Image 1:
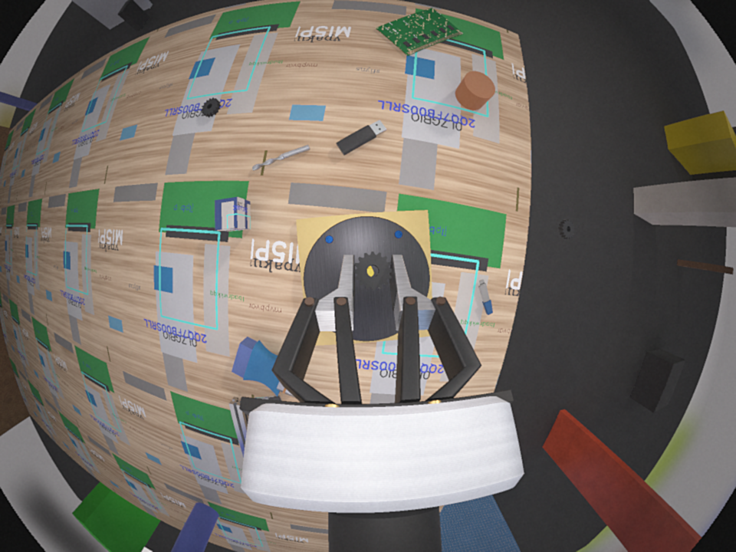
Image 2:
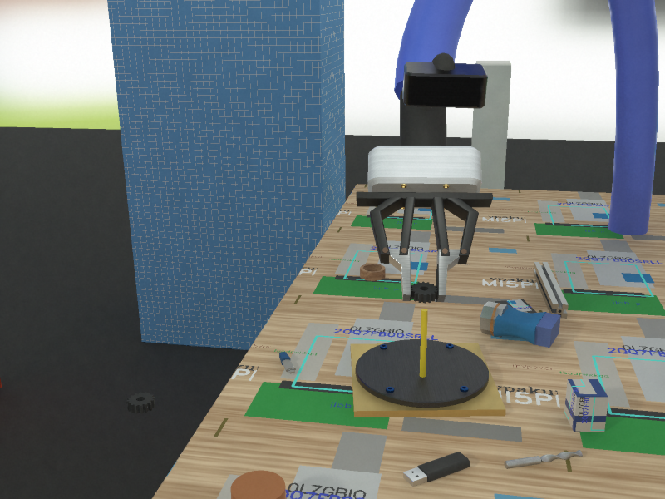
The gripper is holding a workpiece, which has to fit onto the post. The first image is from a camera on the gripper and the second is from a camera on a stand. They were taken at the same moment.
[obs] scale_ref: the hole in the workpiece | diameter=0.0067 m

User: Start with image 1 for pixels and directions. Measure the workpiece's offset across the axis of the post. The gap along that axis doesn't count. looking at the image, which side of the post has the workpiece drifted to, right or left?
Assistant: right

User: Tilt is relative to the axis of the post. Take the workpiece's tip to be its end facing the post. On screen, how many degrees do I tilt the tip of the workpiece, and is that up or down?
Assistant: 8°, up

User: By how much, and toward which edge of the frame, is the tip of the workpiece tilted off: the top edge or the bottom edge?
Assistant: 8° toward the bottom edge

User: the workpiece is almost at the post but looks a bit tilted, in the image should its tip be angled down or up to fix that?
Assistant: its tip should be angled up.

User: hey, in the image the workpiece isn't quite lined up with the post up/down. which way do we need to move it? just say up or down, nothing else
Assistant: down
